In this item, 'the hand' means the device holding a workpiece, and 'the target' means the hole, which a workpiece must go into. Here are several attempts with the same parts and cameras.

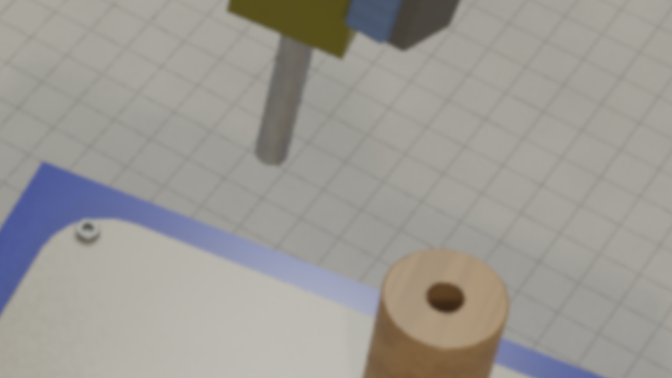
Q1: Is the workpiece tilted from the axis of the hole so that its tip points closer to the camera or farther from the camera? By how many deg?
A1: 2 degrees farther
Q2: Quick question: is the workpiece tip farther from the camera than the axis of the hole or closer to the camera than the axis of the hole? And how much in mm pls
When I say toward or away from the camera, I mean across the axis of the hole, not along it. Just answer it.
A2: 13.4 mm farther
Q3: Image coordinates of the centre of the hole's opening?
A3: [445, 297]

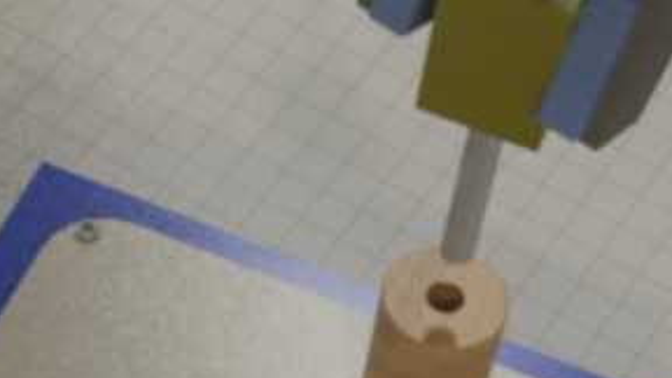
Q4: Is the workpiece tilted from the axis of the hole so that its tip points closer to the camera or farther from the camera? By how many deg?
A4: 0 degrees
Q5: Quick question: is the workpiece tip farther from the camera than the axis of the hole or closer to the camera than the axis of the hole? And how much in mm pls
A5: 0.0 mm
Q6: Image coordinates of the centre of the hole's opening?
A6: [445, 297]

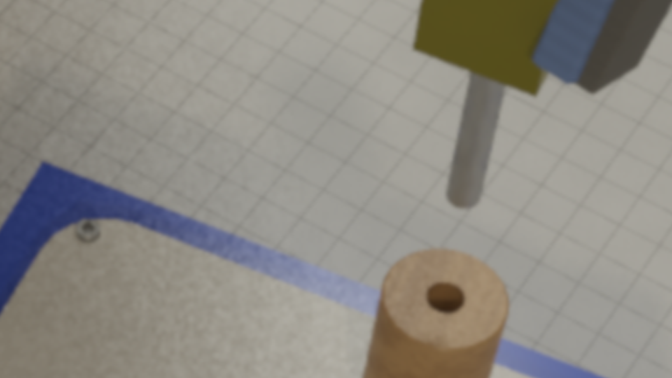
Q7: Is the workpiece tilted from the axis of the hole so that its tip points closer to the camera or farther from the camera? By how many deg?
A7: 2 degrees farther
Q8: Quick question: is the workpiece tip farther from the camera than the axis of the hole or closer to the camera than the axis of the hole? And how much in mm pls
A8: 3.4 mm farther
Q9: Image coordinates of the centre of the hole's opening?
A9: [445, 297]
